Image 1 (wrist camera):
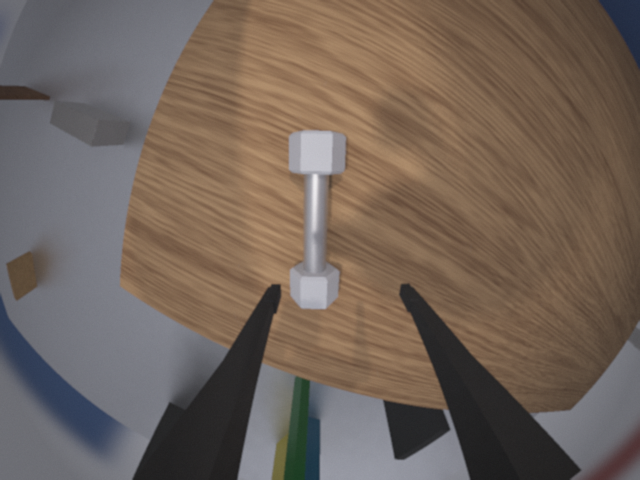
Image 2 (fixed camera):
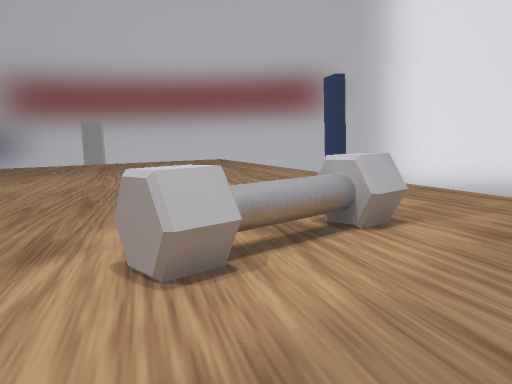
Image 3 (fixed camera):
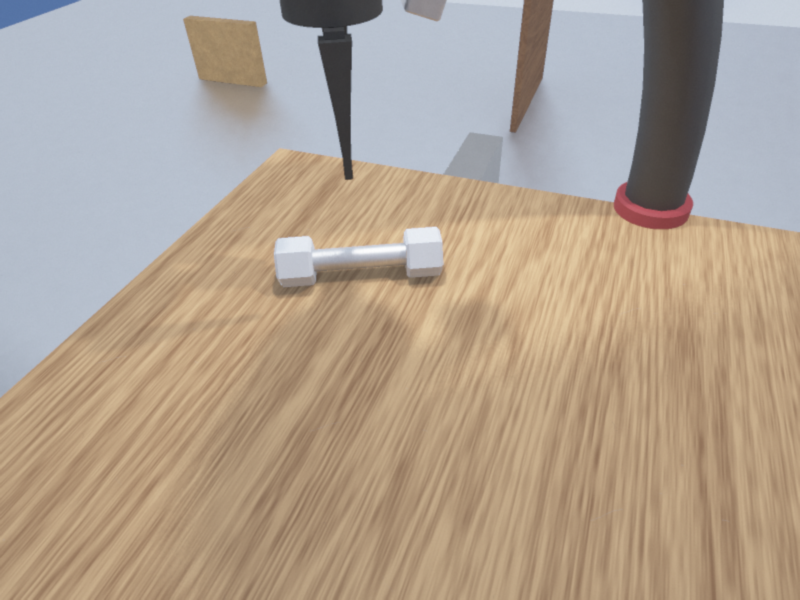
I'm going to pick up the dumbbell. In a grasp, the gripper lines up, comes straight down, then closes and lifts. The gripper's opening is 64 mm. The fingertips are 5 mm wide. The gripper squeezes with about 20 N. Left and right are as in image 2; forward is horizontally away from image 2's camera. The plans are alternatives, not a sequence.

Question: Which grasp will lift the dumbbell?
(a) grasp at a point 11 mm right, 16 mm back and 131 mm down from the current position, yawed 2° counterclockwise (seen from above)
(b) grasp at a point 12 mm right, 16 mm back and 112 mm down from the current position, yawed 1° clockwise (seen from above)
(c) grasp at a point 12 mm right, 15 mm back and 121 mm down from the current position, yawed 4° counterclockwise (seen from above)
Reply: (a)

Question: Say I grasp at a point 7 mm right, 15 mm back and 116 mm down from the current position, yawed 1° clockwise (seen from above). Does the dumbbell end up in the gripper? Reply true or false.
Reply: false

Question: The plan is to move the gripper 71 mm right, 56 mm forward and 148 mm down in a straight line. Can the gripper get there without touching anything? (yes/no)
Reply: no

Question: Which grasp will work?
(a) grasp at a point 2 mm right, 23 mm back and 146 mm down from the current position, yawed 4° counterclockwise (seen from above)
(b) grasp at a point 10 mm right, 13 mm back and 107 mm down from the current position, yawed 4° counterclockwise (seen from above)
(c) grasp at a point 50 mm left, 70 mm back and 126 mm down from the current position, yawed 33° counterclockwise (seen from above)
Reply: (a)

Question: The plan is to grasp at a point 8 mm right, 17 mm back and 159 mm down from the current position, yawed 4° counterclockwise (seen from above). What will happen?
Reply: A finger hits the table on the way in.

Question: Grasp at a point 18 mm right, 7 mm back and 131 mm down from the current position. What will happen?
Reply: It's held firmly, and lifts cleanly.

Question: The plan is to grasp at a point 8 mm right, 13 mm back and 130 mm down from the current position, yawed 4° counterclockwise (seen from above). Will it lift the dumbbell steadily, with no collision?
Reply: Yes.

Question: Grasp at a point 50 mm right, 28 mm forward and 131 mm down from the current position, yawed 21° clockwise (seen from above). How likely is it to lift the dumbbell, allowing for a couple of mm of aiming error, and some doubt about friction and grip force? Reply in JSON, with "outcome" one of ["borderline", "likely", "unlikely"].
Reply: {"outcome": "borderline"}
